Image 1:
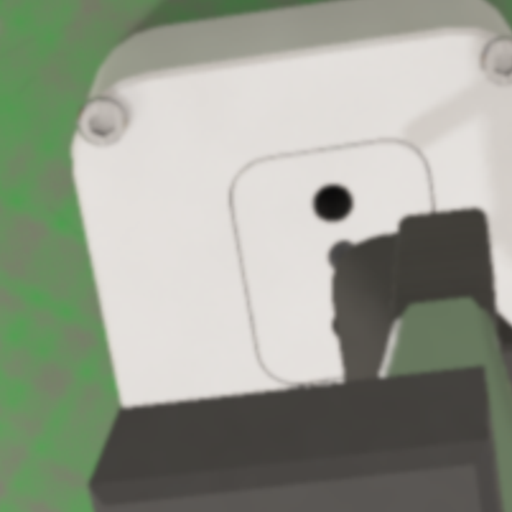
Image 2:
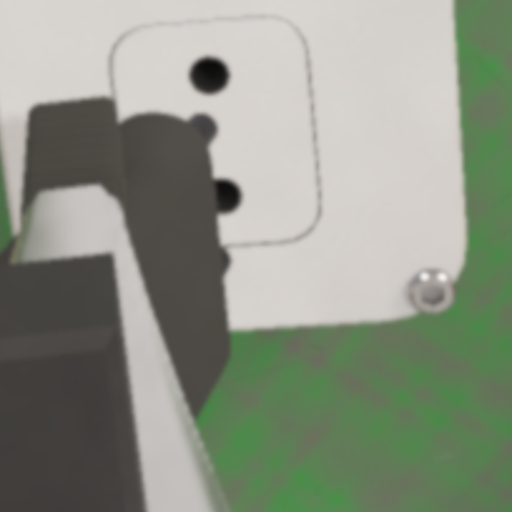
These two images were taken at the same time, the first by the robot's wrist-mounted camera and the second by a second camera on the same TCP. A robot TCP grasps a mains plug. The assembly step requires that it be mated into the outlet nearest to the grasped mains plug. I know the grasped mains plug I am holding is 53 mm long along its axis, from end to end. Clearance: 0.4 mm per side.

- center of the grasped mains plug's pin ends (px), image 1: (352,320)
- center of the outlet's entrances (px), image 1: (342,264)
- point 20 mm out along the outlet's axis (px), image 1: (349,321)
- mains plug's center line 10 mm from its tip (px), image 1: (376,348)
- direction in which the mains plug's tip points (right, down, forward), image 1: [-0.37, -0.25, 0.90]
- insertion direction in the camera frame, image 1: [-0.11, -0.29, 0.95]
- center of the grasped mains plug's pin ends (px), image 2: (210,192)
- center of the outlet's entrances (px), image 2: (215,136)
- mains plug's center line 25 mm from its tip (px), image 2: (151,277)
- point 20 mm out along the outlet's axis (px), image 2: (212,193)
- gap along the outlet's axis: 19.8 mm
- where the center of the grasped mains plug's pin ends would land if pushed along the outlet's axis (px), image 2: (213,136)
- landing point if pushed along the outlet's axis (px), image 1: (344,264)
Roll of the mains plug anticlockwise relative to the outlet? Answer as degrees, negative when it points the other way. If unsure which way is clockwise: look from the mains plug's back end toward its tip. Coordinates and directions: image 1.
0
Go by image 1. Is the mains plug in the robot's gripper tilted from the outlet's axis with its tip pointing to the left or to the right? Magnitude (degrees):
left, 15°
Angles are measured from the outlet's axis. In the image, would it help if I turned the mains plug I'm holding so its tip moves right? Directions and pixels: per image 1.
Yes
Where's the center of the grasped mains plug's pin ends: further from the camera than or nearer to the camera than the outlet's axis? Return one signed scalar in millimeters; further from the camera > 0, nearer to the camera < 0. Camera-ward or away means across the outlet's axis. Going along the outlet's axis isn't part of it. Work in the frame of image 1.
0.0
